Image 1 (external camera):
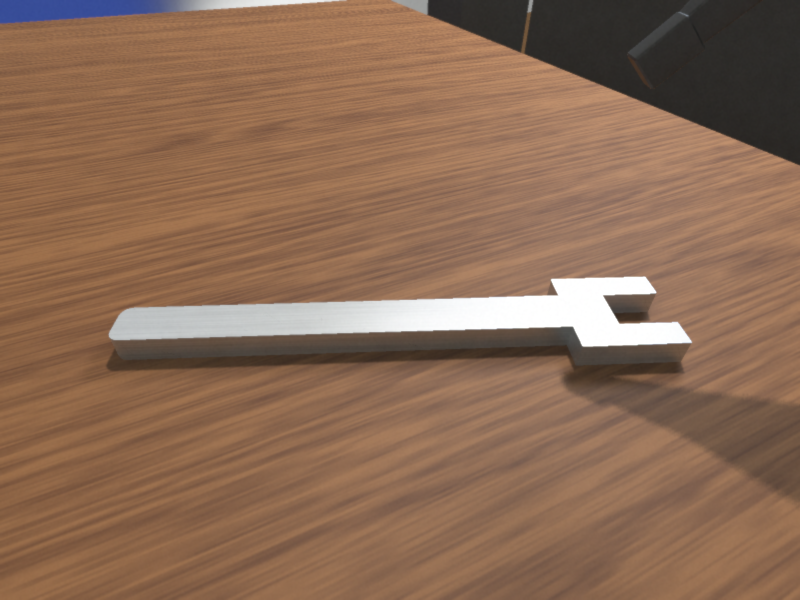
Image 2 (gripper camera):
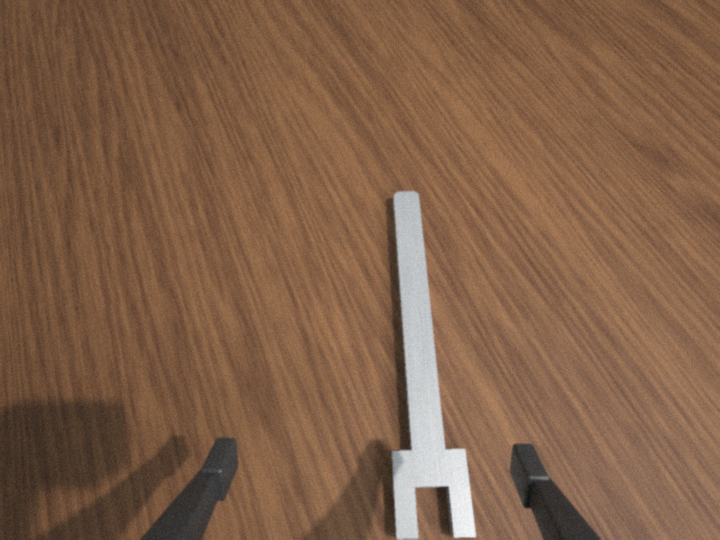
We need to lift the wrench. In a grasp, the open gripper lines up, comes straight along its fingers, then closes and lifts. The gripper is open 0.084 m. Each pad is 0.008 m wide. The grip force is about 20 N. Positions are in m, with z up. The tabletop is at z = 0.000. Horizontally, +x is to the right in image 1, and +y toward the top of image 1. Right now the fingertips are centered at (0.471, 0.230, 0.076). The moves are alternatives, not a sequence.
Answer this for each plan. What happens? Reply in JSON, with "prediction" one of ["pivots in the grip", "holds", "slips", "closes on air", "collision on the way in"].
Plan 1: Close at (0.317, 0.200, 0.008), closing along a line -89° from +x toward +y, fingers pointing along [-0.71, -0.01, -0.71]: {"prediction": "collision on the way in"}
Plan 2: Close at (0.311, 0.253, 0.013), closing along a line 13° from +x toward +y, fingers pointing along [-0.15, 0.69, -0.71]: {"prediction": "closes on air"}
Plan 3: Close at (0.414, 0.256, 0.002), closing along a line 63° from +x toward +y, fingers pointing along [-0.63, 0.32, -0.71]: {"prediction": "collision on the way in"}
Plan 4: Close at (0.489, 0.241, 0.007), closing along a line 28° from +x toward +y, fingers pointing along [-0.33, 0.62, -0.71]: {"prediction": "slips"}
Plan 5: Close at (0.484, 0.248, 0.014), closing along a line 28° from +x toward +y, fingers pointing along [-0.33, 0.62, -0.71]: {"prediction": "closes on air"}
